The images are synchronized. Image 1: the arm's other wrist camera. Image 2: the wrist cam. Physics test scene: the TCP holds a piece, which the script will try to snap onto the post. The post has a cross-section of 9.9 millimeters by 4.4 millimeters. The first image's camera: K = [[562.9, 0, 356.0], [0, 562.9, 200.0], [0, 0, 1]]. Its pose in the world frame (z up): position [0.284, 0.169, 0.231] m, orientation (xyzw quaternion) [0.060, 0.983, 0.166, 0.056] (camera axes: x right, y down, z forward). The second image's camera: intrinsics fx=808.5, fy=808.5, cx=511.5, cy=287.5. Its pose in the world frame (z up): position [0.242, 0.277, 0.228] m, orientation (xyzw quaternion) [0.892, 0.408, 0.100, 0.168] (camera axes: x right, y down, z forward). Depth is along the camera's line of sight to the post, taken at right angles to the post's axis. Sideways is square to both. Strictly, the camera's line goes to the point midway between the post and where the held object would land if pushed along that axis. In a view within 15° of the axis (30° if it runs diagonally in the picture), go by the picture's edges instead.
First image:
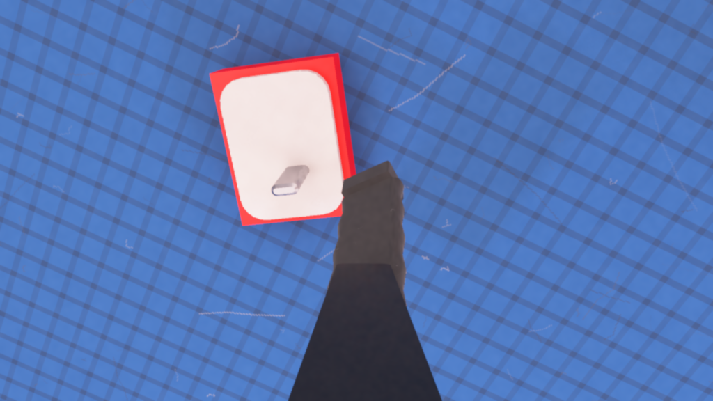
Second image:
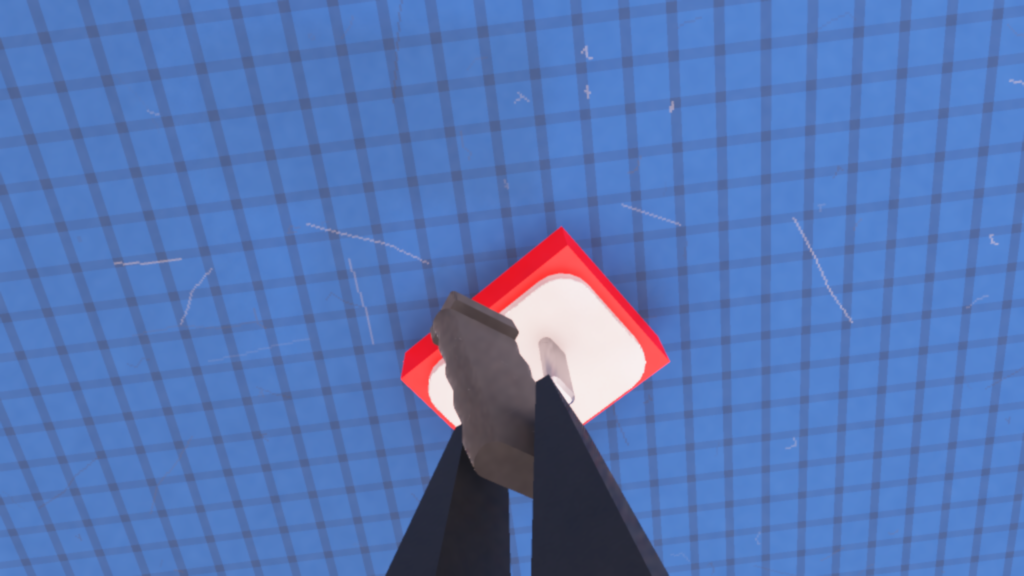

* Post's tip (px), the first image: (284,190)
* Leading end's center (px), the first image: (373,183)
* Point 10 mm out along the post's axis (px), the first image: (277,200)
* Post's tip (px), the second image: (560,393)
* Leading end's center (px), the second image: (471,325)
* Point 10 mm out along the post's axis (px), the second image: (564,413)
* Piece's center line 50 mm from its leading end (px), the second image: (507,413)
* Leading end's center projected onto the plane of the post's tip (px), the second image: (471,311)
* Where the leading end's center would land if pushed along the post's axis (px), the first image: (374,176)
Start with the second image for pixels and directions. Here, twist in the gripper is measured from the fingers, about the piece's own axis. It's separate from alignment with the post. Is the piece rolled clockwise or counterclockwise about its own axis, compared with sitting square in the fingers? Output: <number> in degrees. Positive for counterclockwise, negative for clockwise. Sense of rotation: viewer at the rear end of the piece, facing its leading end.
27.3
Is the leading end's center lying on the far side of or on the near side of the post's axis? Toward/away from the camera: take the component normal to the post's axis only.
Near side
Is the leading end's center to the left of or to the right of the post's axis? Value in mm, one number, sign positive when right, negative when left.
-19.9
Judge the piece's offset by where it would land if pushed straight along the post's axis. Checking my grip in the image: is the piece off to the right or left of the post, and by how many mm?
Left, 19.9 mm
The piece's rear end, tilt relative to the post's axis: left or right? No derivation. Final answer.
Right
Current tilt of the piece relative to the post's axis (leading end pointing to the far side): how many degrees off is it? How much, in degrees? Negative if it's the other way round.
6.0
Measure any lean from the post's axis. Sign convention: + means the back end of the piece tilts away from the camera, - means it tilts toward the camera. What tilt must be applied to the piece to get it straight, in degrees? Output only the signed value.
+6.0
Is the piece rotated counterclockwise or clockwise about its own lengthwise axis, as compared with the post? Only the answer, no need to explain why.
Counterclockwise
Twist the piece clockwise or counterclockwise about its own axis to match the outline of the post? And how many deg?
Clockwise, 19.1°
